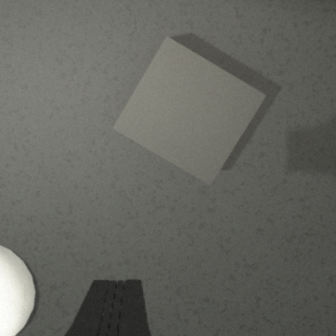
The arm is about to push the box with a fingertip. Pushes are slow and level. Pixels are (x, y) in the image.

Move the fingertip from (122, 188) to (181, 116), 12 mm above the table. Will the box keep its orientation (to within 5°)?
Yes.
